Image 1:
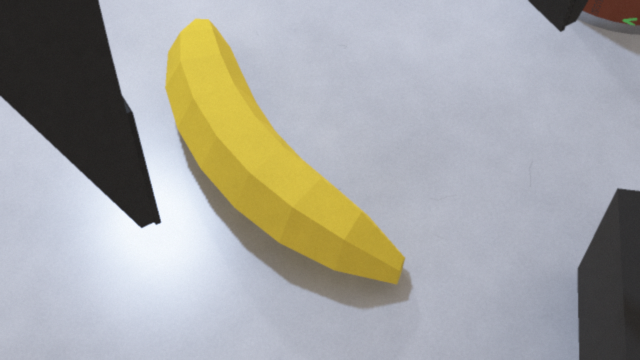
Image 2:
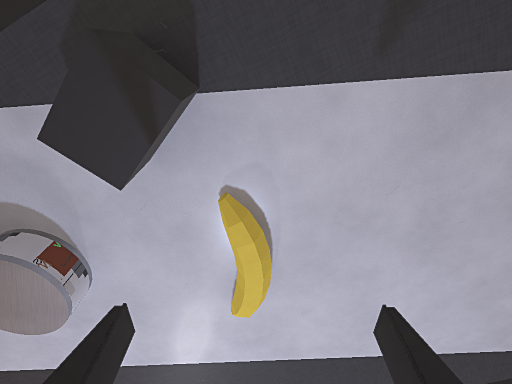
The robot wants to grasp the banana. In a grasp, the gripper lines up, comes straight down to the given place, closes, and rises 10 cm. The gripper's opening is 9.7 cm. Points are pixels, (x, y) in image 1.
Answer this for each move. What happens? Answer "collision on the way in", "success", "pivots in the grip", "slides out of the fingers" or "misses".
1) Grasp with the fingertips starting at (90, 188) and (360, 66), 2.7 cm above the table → misses
